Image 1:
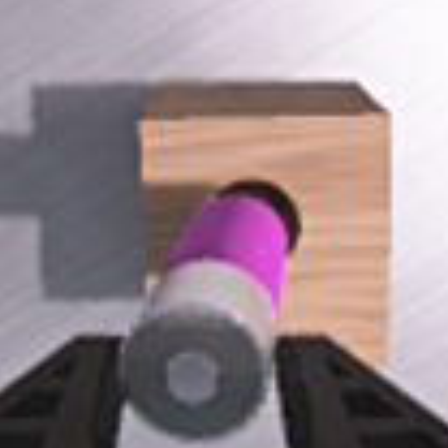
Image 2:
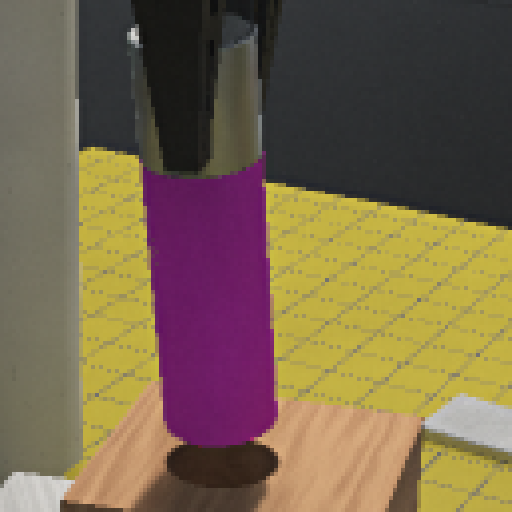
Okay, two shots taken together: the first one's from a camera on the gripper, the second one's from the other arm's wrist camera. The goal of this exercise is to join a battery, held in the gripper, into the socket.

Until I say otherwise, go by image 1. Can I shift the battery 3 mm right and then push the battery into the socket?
Not yet. Swing the battery's back end 6 degrees right and 4 degrees away from the camera, pivoting on its tip. Then make that move, and guide it straight in.
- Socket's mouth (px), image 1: [251, 227]
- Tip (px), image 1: [235, 244]
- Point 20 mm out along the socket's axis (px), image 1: [256, 259]
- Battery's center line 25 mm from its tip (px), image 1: [223, 283]
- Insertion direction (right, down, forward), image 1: [0.00, -0.17, 0.99]
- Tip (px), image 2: [220, 418]
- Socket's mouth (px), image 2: [222, 461]
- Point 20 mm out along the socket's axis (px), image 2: [224, 350]
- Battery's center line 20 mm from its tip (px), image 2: [212, 308]
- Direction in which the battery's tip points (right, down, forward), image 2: [0.03, 0.87, 0.50]
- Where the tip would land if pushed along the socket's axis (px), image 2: [220, 470]
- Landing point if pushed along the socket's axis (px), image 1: [234, 230]
